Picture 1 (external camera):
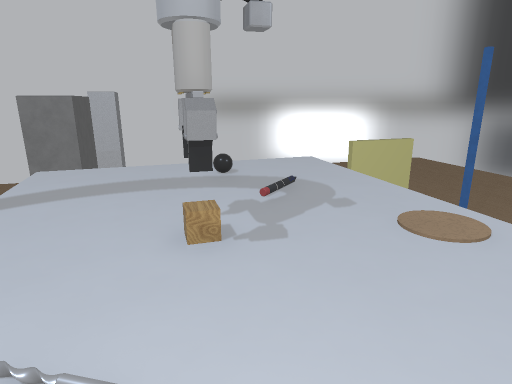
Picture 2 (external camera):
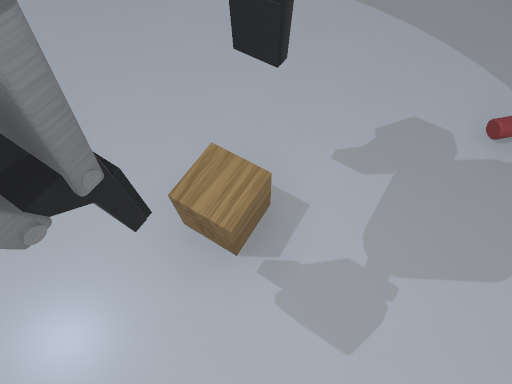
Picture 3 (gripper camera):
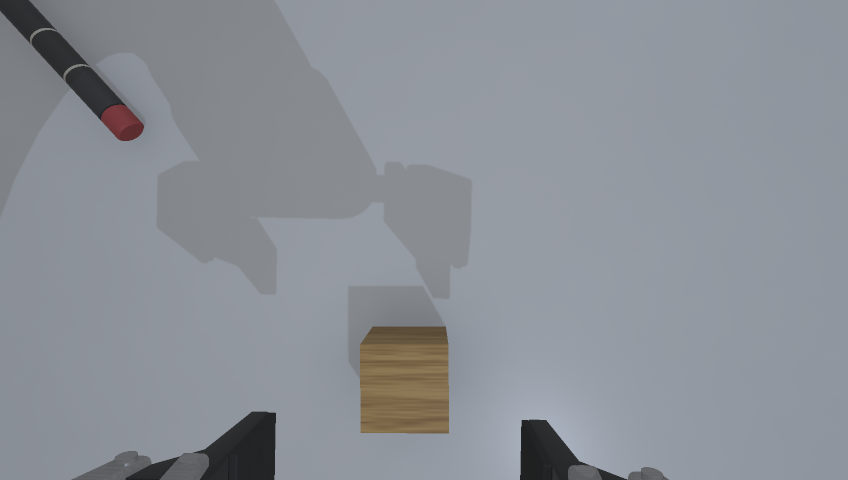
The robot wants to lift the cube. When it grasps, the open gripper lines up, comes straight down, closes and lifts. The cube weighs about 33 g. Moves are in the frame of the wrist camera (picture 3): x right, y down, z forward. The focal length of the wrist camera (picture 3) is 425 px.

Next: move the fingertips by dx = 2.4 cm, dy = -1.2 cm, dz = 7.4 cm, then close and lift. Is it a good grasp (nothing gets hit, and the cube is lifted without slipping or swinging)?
No.
